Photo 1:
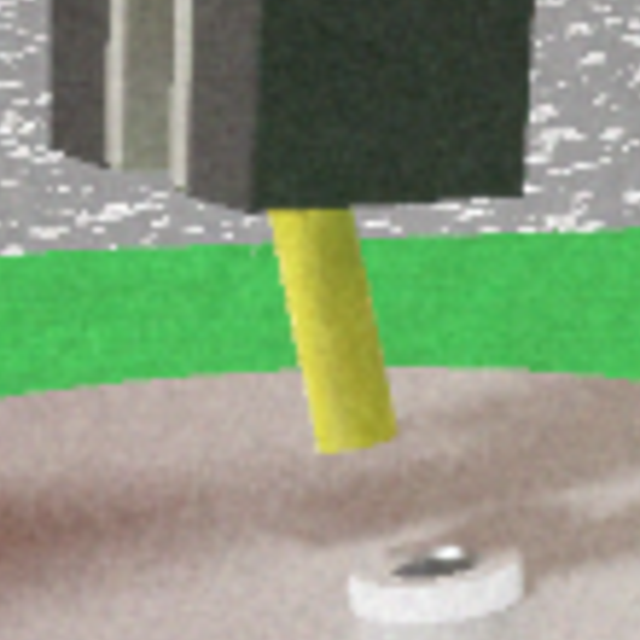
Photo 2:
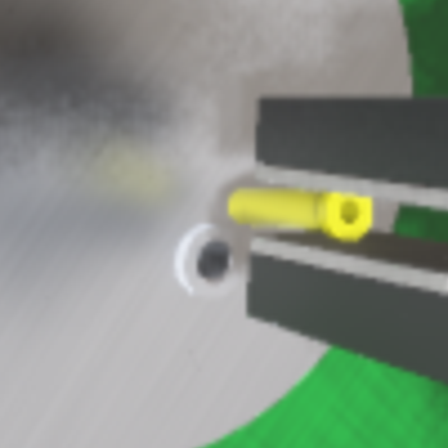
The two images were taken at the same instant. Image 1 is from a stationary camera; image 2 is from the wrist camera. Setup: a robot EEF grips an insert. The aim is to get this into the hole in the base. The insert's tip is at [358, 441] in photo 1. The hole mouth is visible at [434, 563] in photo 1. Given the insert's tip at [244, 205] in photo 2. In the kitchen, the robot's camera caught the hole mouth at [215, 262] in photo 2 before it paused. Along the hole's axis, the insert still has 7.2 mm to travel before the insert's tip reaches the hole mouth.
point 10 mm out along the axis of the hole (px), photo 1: [421, 429]
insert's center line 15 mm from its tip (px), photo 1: [317, 243]
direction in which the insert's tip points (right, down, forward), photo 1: [0.20, 0.96, 0.19]
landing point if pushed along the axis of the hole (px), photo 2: [220, 200]
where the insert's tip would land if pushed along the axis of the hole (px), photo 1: [368, 535]

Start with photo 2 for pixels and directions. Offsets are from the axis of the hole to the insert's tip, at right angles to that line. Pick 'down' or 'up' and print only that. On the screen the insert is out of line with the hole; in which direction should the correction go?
down

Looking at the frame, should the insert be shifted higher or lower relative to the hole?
Lower

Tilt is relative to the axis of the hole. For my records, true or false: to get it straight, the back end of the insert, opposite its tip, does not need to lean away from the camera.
False

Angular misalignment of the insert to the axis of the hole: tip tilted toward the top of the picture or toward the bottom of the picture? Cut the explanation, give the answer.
down

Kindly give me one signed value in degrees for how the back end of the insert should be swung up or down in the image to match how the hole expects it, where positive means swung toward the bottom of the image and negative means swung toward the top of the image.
+4°
